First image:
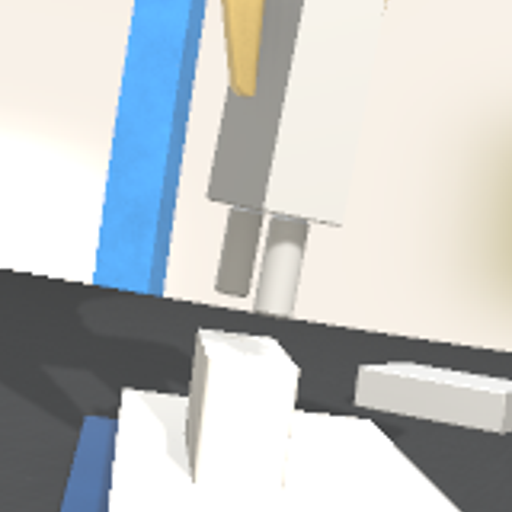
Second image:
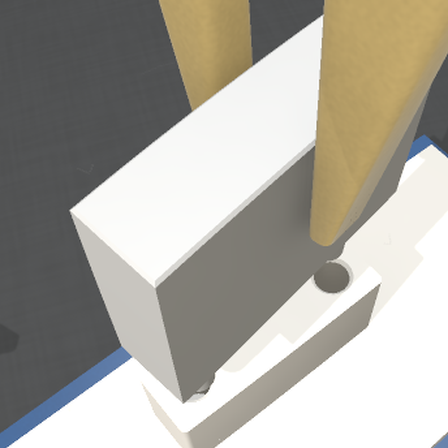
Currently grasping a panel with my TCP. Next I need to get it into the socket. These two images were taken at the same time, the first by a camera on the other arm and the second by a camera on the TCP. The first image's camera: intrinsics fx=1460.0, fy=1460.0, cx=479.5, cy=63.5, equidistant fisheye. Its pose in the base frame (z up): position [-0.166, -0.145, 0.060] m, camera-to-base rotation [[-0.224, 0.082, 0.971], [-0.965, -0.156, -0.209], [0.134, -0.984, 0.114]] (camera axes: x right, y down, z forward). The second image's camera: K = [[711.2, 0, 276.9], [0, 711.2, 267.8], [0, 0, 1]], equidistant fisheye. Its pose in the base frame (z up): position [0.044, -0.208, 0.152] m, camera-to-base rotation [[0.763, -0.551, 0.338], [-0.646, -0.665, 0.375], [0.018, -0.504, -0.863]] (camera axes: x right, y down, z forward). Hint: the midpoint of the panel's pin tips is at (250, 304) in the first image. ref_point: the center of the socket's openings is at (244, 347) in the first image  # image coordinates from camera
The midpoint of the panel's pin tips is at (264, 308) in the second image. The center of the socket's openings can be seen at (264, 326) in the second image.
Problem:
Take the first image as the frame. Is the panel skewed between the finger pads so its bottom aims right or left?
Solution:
left

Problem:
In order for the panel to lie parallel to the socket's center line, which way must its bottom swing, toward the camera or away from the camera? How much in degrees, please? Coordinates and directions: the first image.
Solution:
0°

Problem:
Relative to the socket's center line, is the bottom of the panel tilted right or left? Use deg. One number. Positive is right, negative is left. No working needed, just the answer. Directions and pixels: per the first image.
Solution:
-3

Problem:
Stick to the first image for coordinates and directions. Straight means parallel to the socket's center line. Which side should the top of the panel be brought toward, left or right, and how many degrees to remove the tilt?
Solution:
Left, 3°

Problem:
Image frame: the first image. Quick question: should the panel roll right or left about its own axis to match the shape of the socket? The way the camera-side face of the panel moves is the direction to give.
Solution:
left

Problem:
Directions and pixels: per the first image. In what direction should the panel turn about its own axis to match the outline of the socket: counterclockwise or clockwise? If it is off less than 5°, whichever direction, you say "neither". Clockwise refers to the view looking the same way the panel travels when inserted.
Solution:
clockwise
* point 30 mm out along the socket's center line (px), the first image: (268, 172)
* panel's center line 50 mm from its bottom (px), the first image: (306, 15)
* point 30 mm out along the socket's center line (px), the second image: (264, 237)
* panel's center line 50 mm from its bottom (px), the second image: (279, 121)
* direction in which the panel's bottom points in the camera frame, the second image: [-0.05, 0.47, 0.88]
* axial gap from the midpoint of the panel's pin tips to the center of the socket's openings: 7.4 mm
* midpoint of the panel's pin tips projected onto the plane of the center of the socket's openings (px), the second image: (264, 326)
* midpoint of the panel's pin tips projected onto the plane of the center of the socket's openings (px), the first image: (244, 347)
